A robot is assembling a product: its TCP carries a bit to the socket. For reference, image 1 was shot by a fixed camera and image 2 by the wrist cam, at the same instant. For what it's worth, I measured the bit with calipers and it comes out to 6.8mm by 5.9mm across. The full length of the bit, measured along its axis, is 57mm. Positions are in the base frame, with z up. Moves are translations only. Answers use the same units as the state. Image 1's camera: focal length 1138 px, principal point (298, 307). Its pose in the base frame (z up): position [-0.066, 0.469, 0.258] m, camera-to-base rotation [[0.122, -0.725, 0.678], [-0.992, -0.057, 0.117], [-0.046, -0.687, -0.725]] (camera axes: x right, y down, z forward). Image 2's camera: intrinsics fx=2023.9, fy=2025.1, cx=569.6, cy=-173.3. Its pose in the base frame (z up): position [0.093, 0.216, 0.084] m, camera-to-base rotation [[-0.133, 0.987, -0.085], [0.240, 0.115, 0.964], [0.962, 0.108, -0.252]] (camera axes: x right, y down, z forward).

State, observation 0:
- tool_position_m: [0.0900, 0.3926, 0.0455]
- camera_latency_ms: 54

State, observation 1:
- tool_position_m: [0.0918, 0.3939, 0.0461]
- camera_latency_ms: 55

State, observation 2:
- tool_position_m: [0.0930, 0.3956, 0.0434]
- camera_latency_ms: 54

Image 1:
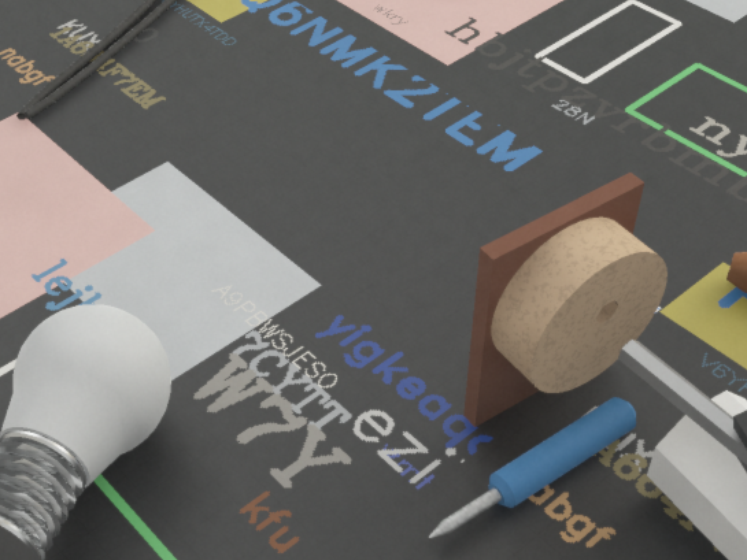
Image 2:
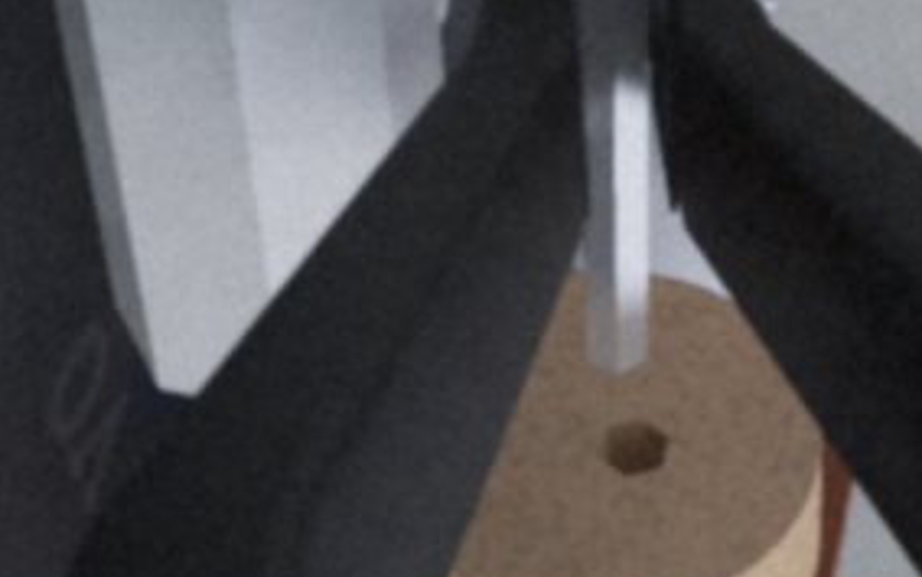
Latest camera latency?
54 ms
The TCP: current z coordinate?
0.0434 m
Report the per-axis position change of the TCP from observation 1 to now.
[0.0012, 0.0017, -0.0027]
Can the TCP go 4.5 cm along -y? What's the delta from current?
[0.0000, -0.0450, 0.0000]
